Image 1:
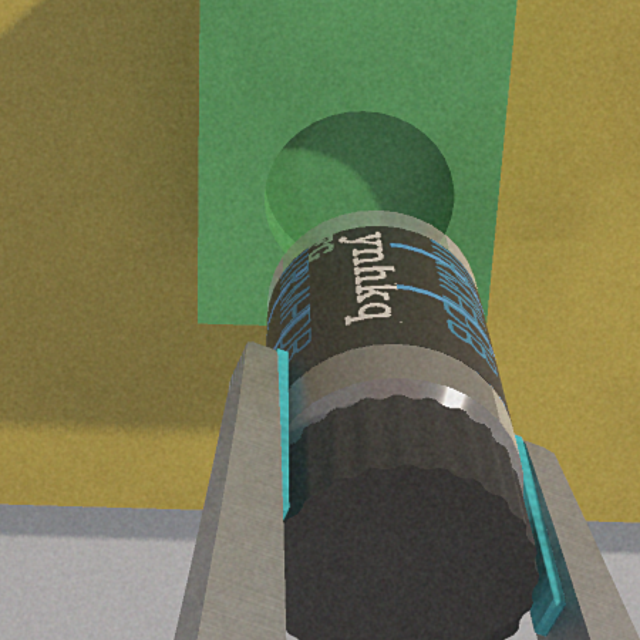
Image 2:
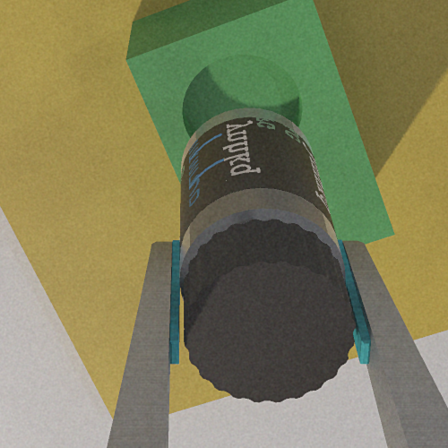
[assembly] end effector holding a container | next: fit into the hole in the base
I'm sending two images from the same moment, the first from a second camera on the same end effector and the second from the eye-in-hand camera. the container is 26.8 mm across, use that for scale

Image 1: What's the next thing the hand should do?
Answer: Shift the container 0.9 mm nearer to the camera. Then slide it straight in.
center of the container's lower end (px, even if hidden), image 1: (371,298)
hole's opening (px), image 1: (359,199)
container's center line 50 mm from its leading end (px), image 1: (398,538)
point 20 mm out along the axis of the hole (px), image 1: (366,261)
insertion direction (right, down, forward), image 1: [0.02, -0.40, 0.92]
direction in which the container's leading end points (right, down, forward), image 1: [0.02, -0.40, 0.92]
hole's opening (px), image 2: (242,111)
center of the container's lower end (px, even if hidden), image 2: (247,164)
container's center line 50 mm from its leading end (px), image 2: (266,310)
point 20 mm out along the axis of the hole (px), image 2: (247,148)
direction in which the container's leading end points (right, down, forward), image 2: [0.02, -0.39, 0.92]
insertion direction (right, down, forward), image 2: [0.02, -0.39, 0.92]
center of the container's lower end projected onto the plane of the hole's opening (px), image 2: (239,108)
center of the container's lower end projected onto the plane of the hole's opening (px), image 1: (361,205)
